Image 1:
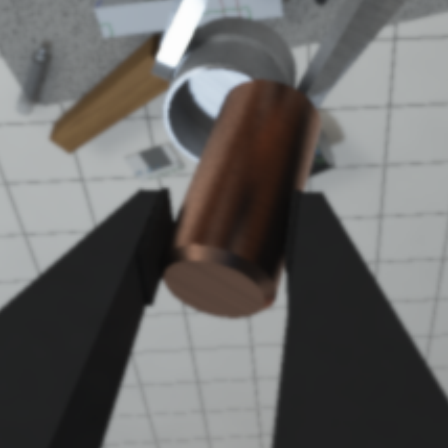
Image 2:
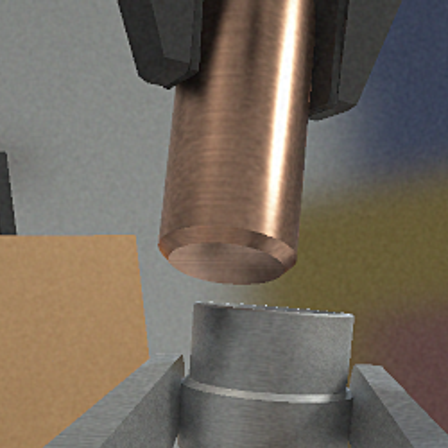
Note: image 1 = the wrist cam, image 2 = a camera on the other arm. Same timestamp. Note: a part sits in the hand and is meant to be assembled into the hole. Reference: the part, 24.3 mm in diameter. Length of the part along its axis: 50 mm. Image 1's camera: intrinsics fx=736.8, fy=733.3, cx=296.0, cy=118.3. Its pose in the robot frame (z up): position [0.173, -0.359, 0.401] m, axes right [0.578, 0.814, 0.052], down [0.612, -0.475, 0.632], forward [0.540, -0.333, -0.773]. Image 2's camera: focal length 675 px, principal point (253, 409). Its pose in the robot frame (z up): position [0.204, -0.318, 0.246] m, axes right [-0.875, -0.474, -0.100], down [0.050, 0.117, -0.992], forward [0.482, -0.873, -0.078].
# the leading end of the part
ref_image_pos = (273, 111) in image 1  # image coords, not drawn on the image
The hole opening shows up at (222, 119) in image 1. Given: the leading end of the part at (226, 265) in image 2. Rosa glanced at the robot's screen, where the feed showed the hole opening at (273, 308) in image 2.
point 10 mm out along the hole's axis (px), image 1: (216, 140)
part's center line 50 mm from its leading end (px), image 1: (214, 289)
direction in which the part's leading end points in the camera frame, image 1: [0.21, -0.70, 0.68]
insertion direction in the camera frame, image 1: [0.07, -0.50, 0.87]
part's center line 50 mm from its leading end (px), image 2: (251, 5)
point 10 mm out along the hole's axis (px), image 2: (278, 255)
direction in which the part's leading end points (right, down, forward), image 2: [-0.08, 0.99, -0.14]
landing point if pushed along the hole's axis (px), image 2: (223, 306)
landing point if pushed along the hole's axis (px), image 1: (275, 97)
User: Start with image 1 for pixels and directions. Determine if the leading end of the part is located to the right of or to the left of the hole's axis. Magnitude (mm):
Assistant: right, 11.6 mm
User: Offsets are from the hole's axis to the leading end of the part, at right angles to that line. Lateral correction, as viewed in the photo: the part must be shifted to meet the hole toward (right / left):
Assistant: Left
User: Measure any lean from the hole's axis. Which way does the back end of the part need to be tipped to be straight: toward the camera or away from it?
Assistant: The back end needs to be tipped toward the camera.
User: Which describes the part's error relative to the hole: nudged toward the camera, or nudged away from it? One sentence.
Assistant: It's nudged toward the camera.
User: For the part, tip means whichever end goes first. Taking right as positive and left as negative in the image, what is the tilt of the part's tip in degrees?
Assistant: 4°
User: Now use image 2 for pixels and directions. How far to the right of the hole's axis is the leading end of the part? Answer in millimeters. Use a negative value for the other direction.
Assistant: -9.3
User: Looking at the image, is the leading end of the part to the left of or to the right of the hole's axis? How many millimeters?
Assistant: left, 9.3 mm
